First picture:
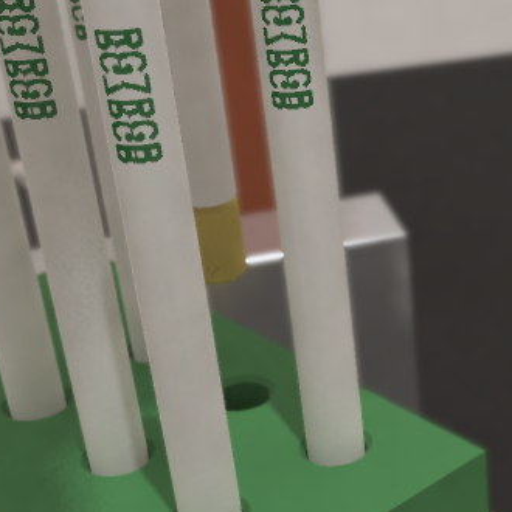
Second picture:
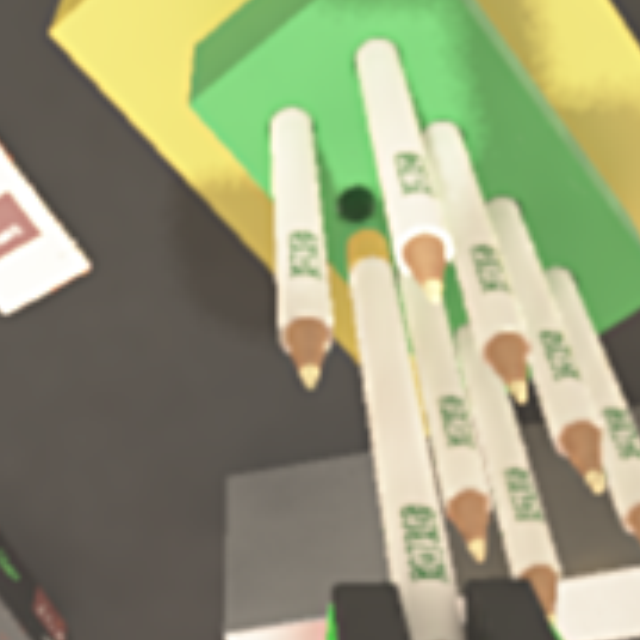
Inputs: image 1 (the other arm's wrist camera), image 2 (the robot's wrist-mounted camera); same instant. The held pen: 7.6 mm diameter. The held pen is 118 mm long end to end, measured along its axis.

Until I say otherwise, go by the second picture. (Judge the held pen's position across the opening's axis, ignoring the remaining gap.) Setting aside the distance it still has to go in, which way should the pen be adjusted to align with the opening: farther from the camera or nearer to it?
Farther
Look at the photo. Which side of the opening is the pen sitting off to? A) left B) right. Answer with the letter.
B
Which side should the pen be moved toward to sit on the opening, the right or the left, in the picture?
left
